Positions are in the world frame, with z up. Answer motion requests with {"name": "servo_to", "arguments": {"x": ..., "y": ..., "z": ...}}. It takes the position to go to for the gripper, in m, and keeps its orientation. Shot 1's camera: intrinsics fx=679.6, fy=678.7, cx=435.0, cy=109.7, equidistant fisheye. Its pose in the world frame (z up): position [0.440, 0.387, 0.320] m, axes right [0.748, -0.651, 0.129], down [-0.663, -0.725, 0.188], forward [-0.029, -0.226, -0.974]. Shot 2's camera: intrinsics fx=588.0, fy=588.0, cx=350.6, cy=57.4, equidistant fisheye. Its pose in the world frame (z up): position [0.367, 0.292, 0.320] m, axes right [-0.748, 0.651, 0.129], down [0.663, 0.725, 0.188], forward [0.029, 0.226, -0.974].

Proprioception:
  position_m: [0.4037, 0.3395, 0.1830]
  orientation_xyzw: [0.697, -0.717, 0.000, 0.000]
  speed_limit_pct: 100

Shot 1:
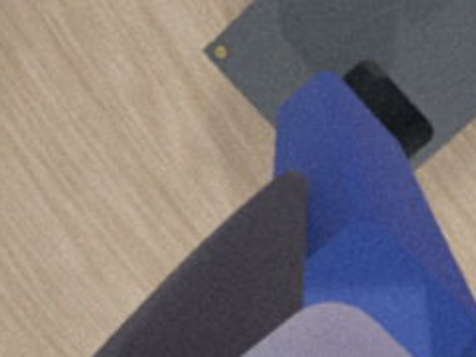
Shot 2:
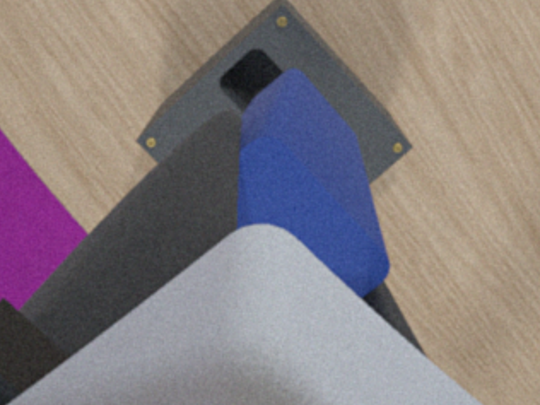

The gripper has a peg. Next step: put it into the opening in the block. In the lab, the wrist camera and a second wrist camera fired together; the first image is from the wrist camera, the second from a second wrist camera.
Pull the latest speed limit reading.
100%

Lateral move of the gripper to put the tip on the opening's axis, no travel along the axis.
{"name": "servo_to", "arguments": {"x": 0.4137, "y": 0.3284, "z": 0.1830}}

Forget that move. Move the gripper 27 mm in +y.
{"name": "servo_to", "arguments": {"x": 0.4037, "y": 0.3665, "z": 0.1830}}
